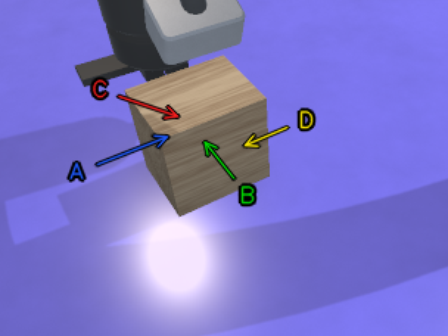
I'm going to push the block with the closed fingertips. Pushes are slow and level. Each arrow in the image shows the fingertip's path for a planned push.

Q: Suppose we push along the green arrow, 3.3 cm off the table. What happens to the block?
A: It slides along with almost no turn.
